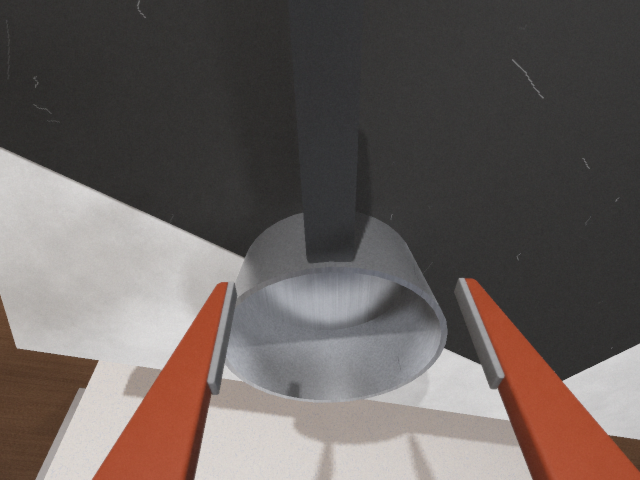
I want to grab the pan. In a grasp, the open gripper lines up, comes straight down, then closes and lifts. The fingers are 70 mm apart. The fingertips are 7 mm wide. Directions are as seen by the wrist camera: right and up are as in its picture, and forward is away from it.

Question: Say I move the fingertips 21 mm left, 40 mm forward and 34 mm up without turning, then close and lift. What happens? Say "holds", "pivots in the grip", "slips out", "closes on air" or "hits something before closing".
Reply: pivots in the grip

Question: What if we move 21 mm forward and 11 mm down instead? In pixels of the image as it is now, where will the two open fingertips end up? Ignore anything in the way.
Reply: (249, 309) and (437, 306)

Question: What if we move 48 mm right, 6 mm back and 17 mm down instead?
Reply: (391, 348) and (621, 344)

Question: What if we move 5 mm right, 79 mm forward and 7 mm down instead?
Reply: (279, 282) and (412, 280)

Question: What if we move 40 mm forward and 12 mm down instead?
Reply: (256, 304) and (422, 301)

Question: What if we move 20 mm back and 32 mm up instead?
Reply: (220, 178) and (481, 175)

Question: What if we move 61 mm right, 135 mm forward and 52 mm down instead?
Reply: (371, 340) and (475, 338)

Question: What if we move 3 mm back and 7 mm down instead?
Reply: (234, 312) and (458, 309)

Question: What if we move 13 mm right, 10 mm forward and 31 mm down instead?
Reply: (279, 375) and (482, 371)
